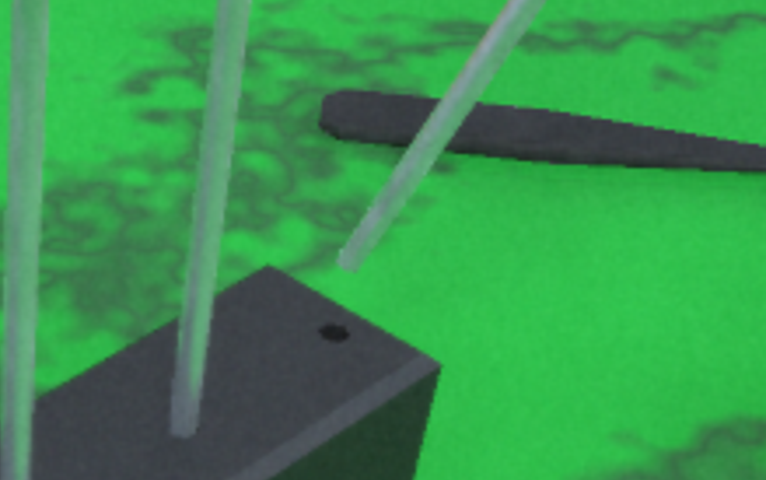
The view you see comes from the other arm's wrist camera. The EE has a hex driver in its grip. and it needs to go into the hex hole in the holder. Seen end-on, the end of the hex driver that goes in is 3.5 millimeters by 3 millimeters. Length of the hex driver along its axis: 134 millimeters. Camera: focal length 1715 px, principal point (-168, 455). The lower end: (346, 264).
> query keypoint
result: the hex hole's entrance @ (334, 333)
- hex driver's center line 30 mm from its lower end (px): (470, 82)
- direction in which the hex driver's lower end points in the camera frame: [-0.27, 0.63, 0.73]
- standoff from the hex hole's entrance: 11.1 mm
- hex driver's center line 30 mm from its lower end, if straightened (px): (385, 57)
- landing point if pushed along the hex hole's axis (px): (333, 332)
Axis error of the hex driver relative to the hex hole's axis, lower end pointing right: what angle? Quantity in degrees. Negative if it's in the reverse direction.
-19
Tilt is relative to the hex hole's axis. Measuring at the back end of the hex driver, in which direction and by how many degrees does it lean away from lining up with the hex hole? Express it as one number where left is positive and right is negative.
-19°
